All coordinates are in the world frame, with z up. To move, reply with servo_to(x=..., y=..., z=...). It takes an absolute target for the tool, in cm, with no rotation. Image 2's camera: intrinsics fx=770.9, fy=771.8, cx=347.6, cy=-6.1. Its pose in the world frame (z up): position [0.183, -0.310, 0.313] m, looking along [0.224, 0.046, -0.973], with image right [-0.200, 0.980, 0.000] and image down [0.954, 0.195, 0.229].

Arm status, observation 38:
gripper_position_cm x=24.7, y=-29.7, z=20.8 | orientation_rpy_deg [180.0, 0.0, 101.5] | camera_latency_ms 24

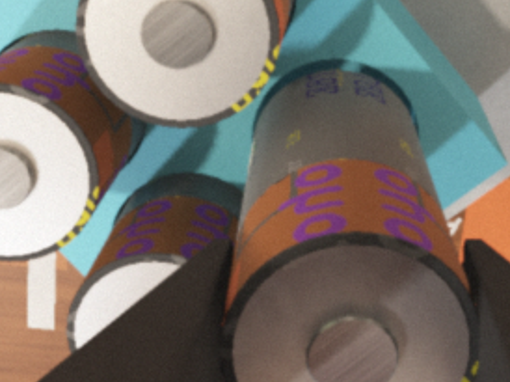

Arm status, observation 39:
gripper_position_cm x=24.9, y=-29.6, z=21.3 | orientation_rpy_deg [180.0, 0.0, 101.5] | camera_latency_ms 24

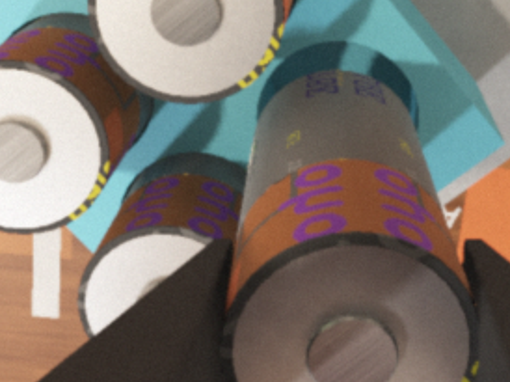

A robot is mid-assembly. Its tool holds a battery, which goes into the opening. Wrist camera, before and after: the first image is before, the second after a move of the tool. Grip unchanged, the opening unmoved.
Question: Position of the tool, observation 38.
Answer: x=24.7, y=-29.7, z=20.8
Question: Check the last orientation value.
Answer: [180.0, 0.0, 101.5]
